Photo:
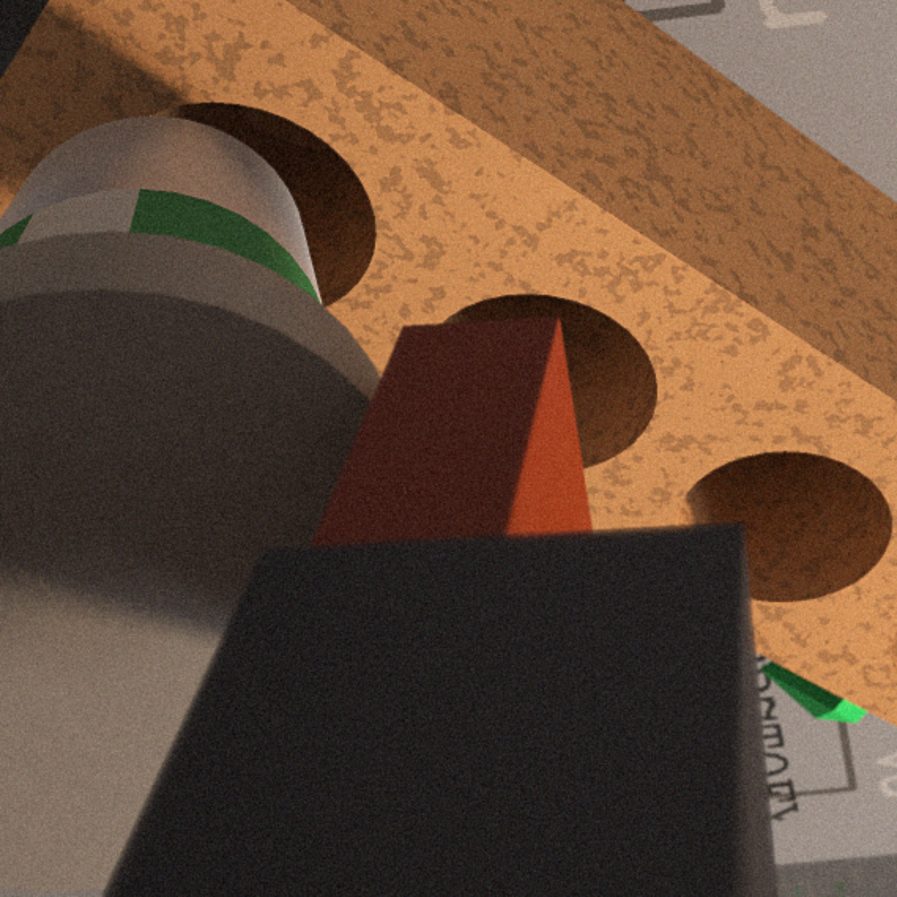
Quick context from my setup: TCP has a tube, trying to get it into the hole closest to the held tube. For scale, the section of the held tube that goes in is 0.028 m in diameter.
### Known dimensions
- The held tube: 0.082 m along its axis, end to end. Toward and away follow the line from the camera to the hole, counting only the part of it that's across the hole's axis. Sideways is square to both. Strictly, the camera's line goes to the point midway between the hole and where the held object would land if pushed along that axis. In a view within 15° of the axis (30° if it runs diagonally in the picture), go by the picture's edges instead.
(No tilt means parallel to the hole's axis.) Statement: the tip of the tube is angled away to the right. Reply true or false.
false
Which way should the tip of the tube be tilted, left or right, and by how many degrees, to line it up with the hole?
Right, 5 degrees
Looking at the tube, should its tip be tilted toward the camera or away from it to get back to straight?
toward
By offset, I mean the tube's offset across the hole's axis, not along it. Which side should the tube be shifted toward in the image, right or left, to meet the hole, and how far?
Right, 5.6 mm
